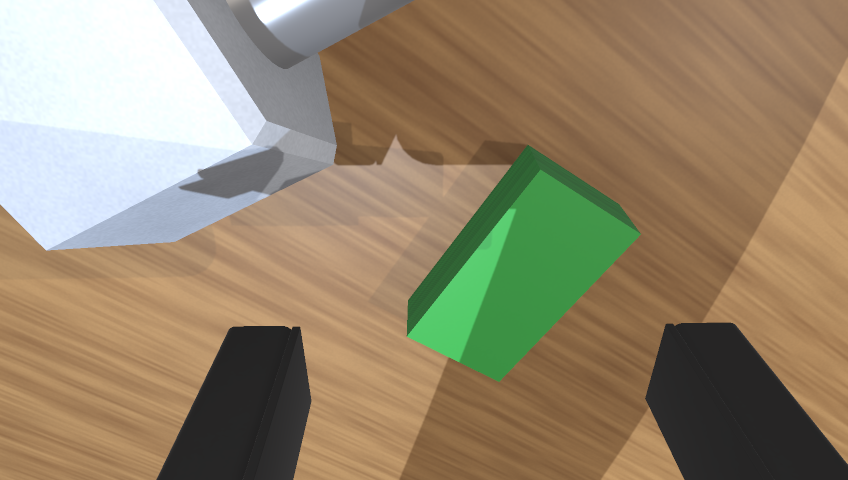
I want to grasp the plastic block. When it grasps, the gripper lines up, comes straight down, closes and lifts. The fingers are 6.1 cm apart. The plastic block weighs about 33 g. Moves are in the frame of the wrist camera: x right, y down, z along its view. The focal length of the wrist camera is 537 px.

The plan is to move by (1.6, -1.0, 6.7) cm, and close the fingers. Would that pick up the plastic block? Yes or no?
Yes
